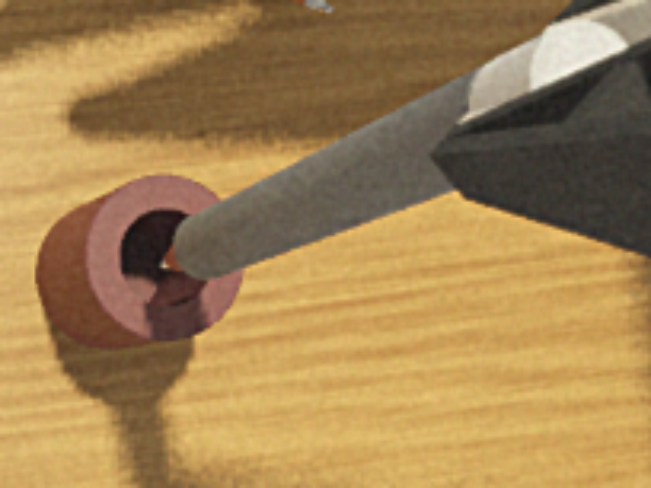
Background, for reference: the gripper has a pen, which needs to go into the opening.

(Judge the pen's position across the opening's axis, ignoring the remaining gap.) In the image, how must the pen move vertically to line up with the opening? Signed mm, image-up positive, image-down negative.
+1.1 mm
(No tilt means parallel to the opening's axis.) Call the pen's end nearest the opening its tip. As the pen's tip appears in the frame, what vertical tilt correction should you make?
Tip tilted up
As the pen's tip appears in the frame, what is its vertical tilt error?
Tip tilted down
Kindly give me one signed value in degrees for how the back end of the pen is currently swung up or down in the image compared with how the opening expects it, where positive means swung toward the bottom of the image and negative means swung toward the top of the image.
-2°
